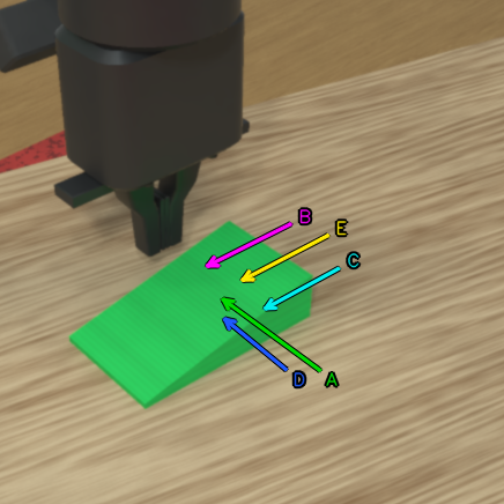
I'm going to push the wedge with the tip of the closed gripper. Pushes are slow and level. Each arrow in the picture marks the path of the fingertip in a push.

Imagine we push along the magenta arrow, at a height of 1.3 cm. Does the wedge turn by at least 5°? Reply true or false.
true
